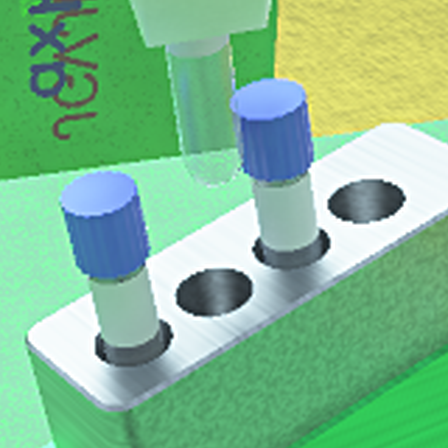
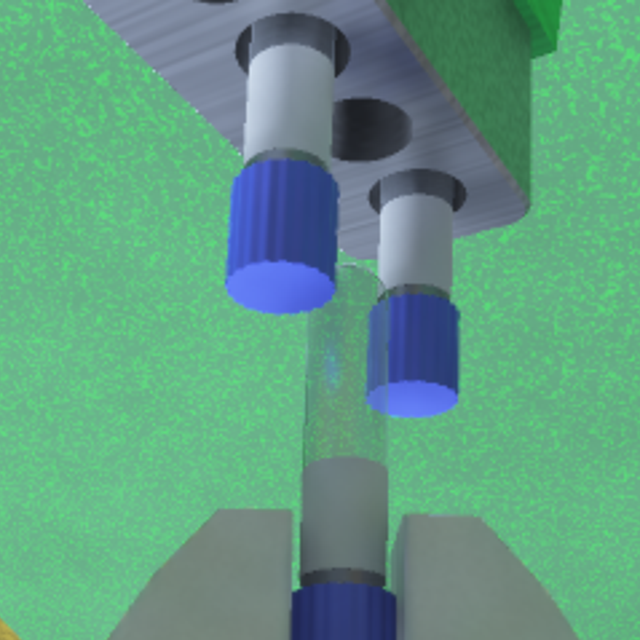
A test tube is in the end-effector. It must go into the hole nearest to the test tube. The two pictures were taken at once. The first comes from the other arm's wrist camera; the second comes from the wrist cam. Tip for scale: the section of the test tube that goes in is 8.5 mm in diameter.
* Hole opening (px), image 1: (213, 291)
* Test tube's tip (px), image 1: (216, 179)
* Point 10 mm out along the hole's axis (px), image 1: (203, 237)
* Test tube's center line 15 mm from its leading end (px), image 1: (203, 89)
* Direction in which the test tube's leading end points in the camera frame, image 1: [0.20, 0.81, 0.54]
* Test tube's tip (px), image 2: (348, 270)
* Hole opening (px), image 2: (360, 131)
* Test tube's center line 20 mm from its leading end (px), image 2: (345, 448)
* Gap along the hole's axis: 18.7 mm
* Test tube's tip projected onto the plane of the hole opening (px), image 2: (354, 111)
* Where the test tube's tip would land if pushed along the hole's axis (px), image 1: (236, 284)
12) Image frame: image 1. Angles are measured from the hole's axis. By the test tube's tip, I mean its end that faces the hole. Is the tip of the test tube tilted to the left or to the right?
The tip is tilted to the left.
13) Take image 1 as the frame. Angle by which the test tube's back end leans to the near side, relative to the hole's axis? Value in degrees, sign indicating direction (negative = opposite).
1
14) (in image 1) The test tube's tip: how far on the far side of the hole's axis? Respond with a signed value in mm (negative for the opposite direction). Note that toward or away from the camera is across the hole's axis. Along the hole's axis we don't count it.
0.8
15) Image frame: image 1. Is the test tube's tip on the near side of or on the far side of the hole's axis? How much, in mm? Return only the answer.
0.8 mm to the far side
